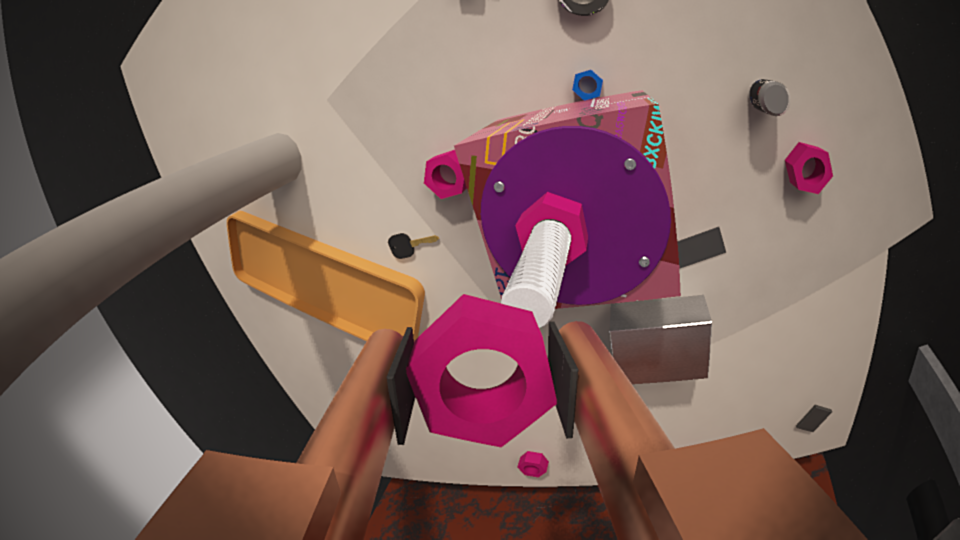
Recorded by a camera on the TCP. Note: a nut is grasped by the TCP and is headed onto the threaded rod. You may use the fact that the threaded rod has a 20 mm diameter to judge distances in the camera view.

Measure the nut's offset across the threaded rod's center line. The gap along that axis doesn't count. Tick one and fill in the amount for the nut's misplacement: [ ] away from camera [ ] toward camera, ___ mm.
Toward camera, 9.5 mm

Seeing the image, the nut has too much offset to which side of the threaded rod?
The left

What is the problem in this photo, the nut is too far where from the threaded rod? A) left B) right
A

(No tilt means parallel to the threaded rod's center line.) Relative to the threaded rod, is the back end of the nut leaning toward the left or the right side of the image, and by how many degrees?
Toward the right side, 12 degrees

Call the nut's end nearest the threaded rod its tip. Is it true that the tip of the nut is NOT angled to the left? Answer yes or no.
no

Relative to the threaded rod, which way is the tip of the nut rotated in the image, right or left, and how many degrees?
Left, 12 degrees

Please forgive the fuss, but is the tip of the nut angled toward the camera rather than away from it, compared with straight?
No

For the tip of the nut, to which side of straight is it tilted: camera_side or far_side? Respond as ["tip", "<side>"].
["tip", "far_side"]

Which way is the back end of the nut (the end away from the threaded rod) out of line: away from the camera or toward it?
Toward it
